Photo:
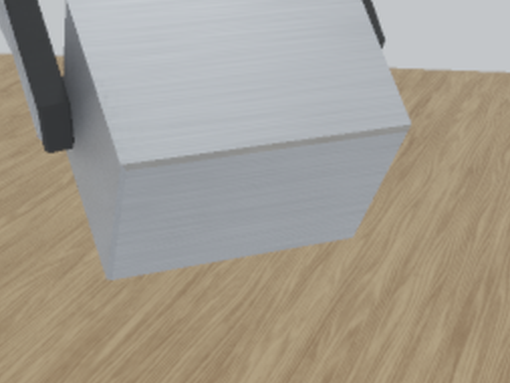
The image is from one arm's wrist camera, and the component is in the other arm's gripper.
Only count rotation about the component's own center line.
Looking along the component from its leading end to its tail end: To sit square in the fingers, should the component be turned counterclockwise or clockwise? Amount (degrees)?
counterclockwise, 7 degrees
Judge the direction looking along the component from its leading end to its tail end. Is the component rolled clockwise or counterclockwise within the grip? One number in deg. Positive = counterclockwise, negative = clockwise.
-7
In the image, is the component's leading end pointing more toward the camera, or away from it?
toward
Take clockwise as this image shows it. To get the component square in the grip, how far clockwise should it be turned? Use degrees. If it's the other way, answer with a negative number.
-7
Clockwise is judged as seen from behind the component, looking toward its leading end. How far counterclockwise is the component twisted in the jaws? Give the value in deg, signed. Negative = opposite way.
7
